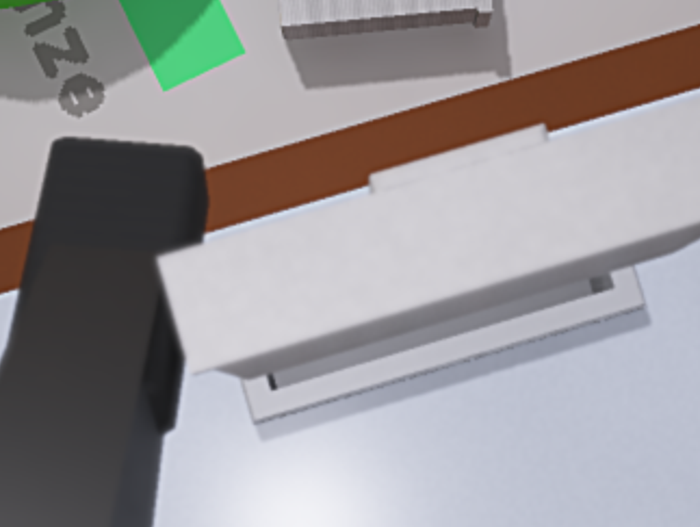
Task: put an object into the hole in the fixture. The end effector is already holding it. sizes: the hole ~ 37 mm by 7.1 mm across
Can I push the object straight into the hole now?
Yes. It's lined up and straight, so push it straight in.

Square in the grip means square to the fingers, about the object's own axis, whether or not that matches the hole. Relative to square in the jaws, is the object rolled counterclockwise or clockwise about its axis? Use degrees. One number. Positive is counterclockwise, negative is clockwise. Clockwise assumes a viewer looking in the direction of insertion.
21

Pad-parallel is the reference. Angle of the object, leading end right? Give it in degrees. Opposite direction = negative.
0
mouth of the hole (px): (433, 306)
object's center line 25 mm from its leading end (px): (474, 235)
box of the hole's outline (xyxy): [251, 222, 615, 391]

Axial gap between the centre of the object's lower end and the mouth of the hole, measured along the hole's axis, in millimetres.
Can't tell exactly from nearly end-on: about 24 to 38 mm. A side view would help.
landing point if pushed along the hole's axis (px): (433, 306)
